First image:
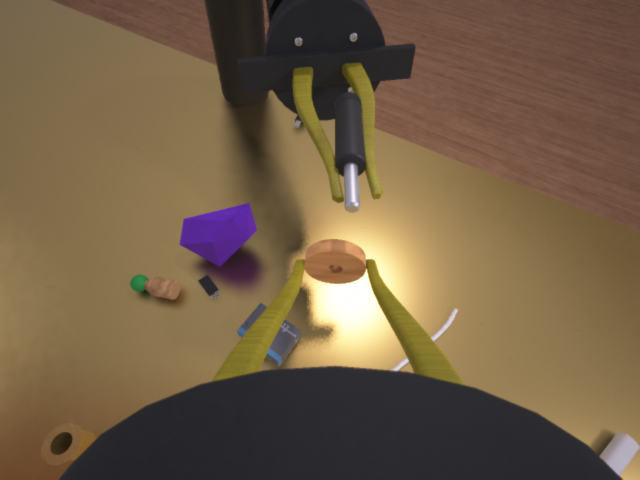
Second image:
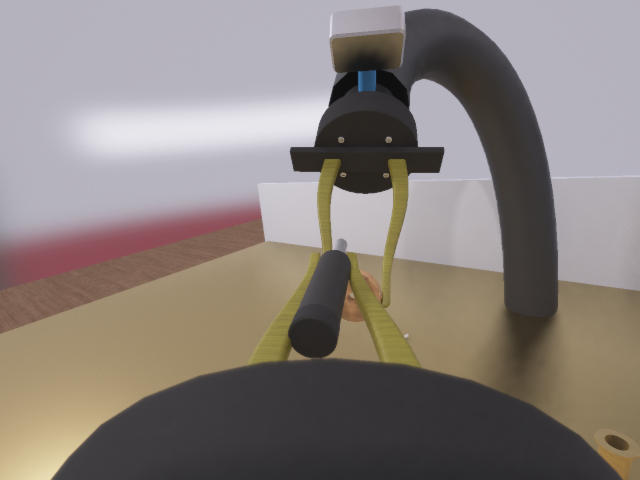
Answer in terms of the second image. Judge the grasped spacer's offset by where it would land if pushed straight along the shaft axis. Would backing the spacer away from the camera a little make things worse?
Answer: Yes
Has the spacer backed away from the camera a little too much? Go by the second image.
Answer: Yes
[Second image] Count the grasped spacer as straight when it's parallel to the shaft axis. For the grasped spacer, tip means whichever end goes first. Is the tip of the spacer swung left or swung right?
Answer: It's swung left.
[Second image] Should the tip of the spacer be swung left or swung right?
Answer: It should be swung right.
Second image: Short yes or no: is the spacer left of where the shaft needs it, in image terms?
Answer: No
